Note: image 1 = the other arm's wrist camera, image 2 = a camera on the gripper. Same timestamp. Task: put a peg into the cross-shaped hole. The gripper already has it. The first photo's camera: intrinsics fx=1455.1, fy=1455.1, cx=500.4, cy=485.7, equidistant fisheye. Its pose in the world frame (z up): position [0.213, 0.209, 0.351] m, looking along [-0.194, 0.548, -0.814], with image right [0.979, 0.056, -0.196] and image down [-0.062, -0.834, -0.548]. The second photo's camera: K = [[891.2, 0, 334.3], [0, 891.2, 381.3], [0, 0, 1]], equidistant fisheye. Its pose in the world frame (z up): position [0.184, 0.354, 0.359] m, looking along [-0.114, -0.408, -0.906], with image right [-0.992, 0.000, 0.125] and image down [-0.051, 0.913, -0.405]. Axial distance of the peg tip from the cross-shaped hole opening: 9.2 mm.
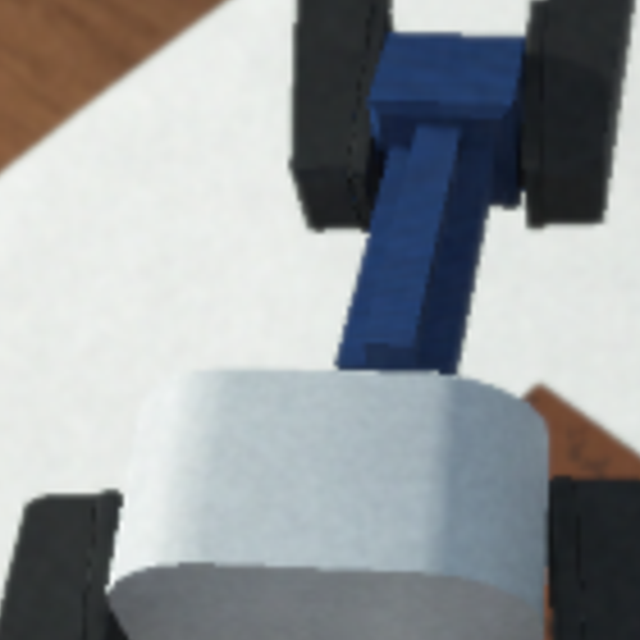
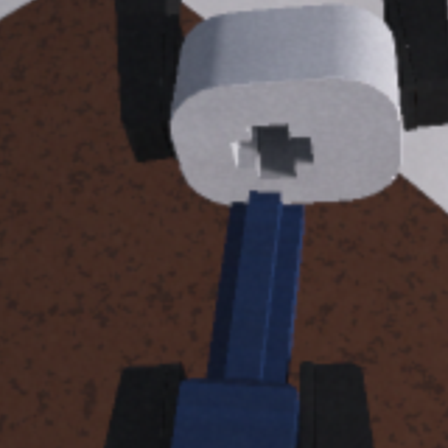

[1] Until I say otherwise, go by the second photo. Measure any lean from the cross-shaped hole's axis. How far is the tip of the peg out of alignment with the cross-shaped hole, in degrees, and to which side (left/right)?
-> 4 degrees, right

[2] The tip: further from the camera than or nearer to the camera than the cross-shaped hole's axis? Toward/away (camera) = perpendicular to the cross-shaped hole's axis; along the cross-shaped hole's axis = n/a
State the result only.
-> Further

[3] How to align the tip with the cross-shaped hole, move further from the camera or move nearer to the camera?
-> Nearer

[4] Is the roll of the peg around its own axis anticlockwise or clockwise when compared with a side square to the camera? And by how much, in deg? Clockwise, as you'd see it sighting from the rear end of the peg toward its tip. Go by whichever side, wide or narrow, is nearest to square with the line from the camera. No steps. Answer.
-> Anticlockwise, 9°

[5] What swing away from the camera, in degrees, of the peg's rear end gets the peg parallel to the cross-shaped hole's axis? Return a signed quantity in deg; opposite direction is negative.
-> -6

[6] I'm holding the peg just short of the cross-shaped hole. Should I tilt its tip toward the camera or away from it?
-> Away from the camera.

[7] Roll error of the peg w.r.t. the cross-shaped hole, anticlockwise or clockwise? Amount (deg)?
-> Clockwise, 4°

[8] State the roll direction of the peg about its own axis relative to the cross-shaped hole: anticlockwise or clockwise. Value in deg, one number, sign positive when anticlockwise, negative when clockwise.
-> -4

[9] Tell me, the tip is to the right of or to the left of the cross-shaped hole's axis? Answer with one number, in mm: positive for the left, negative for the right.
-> 0.3
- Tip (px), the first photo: [394, 381]
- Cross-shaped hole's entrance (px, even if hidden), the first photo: [375, 463]
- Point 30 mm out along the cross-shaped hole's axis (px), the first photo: [404, 180]
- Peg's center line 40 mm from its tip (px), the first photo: [462, 83]
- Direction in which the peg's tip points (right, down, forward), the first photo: [-0.13, 0.81, -0.57]
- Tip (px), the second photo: [268, 211]
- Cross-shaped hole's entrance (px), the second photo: [272, 152]
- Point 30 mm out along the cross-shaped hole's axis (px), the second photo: [265, 332]
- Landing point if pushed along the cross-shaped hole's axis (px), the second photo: [270, 162]
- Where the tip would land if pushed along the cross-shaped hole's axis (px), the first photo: [385, 476]
